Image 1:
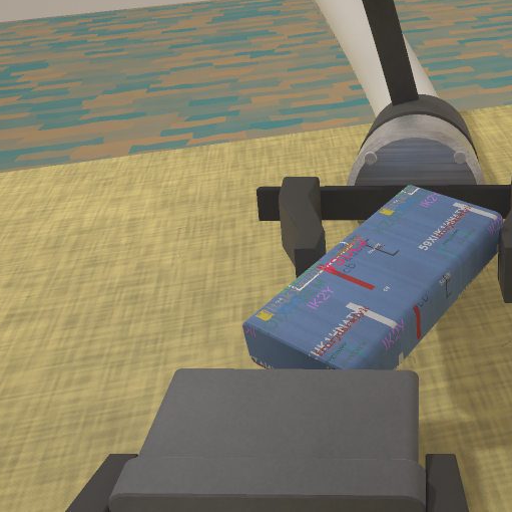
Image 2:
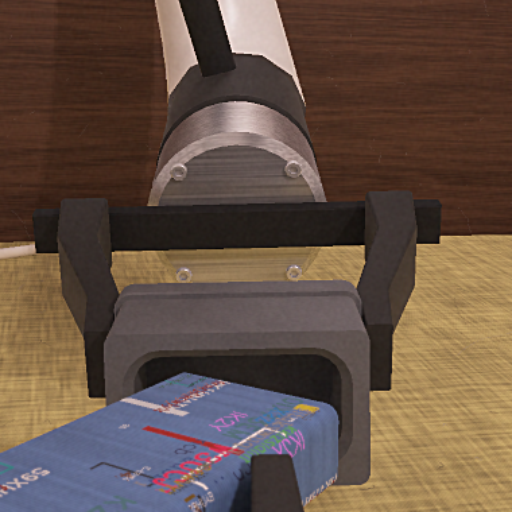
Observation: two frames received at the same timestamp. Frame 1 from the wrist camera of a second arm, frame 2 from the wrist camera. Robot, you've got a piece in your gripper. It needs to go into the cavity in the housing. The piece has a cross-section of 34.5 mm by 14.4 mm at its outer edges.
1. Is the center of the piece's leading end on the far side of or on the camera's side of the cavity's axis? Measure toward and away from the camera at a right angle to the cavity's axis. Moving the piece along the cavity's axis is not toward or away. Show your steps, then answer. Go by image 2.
Image 2: tip at [253, 425], cavity at [238, 410]
Image 1: tip at [297, 368], cavity at [302, 421]
Let g be the gap along the axis, d the offset away from image 2's camera, and s the offset to the right in image 2
s ≈ 2.9 mm
In image 2 it looks 2.5 mm out along the axis: 0.39 g + 0.92 d - 0.02 s = 2.5
In image 1 it looks 11.7 mm out along the axis: 0.76 g - 0.63 d - 0.17 s = 11.7
Solving: g = 13.6 mm, d = -3.0 mm
=> Camera's side

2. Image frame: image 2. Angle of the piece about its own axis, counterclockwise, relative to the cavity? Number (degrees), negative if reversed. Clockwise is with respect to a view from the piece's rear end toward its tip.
-1

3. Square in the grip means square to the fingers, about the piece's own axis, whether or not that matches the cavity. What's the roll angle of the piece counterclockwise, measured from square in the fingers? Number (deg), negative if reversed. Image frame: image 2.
-1

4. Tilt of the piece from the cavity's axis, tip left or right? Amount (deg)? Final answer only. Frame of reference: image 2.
Right, 32°

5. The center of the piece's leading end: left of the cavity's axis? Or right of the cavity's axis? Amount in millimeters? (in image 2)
Right, 2.9 mm

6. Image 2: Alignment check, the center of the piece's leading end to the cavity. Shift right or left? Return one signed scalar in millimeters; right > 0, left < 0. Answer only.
-2.9

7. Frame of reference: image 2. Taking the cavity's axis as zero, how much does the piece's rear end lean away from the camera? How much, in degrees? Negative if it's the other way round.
-3

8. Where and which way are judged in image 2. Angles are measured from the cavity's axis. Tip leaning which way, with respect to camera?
Away from the camera.
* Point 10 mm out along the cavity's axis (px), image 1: [309, 388]
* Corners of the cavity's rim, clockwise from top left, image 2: [131, 361], [342, 357], [343, 459], [135, 463]
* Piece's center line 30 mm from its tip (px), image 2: [149, 486]
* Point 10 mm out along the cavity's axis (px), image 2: [237, 432]
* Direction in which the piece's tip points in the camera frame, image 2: [0.54, -0.05, 0.84]
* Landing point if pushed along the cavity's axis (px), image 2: [253, 396]
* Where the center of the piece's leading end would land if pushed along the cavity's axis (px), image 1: [287, 411]
